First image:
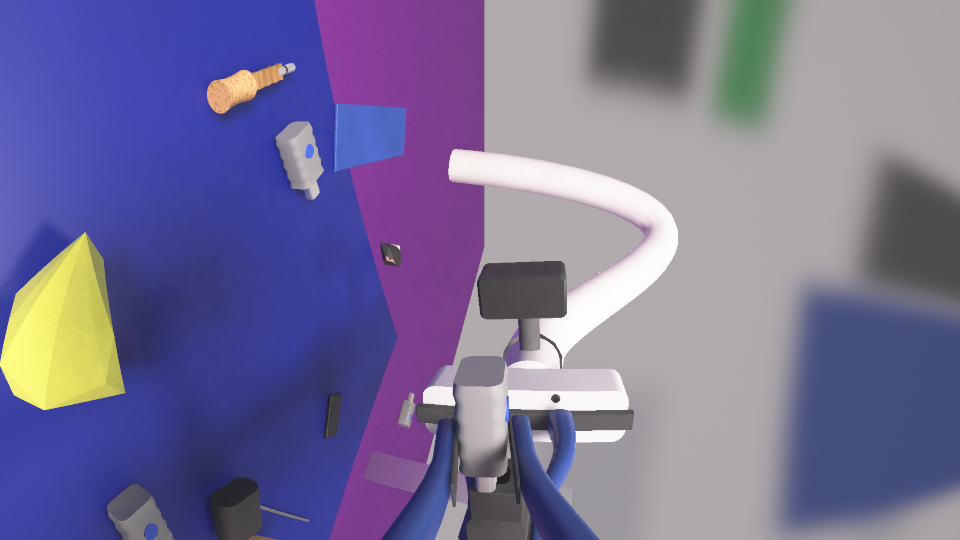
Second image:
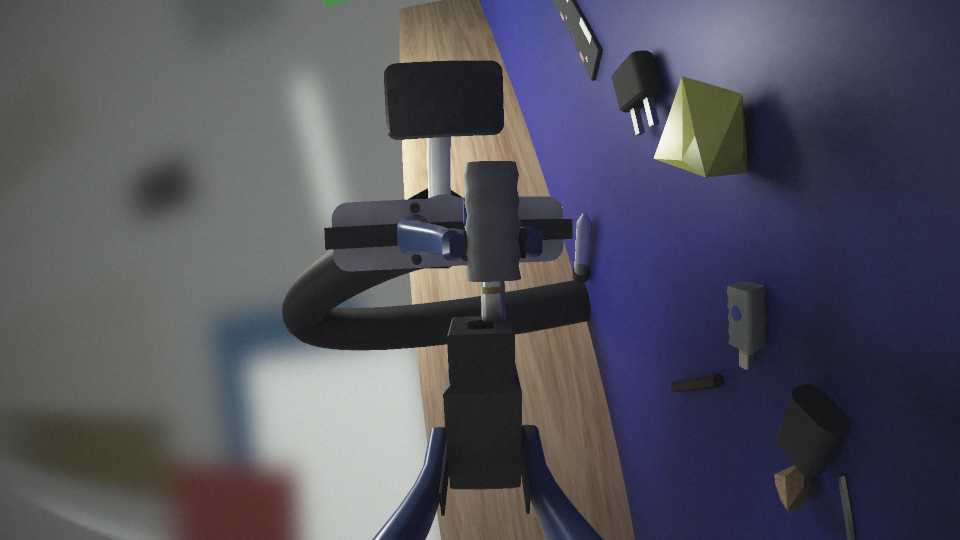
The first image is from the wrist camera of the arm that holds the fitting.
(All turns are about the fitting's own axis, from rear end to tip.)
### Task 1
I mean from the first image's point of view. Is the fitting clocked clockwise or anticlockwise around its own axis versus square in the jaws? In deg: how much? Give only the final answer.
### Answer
clockwise, 7°
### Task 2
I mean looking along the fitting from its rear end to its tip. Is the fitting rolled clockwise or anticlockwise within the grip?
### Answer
clockwise
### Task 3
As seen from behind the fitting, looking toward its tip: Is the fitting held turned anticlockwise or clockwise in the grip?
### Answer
clockwise
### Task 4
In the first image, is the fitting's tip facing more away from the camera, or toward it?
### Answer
away
